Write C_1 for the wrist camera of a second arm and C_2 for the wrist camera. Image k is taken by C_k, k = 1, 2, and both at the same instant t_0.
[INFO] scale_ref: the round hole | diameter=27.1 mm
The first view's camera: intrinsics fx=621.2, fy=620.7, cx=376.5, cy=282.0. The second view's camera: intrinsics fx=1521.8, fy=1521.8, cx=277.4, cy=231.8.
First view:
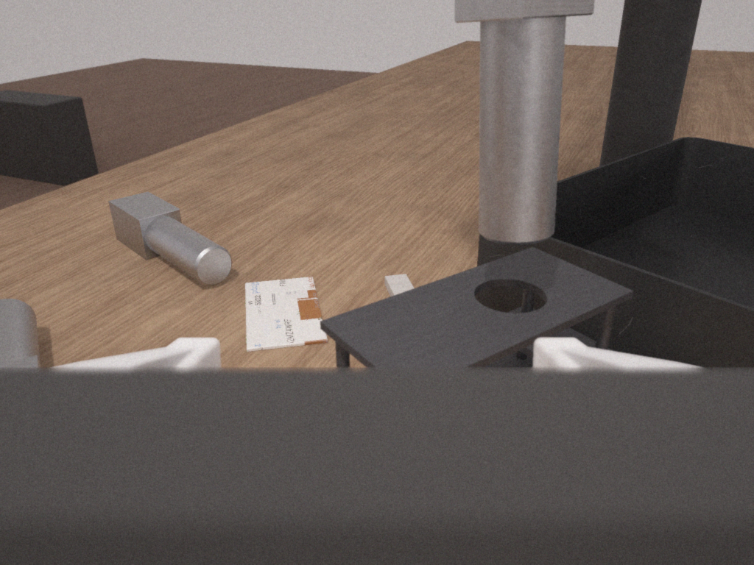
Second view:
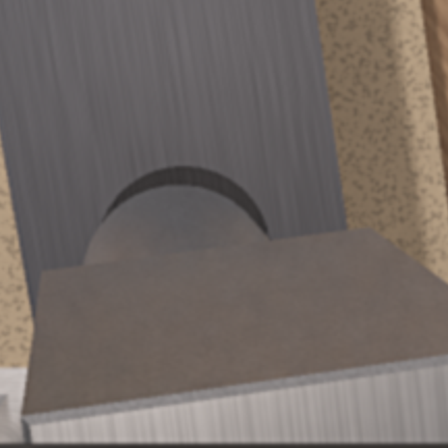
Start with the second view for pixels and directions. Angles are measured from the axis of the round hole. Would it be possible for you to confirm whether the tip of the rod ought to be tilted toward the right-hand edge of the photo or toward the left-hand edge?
It ought to be tilted toward the right-hand edge.
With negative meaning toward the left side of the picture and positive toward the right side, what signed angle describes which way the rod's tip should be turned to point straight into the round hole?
+6°
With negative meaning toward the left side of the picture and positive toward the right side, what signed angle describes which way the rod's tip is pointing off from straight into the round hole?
-6°
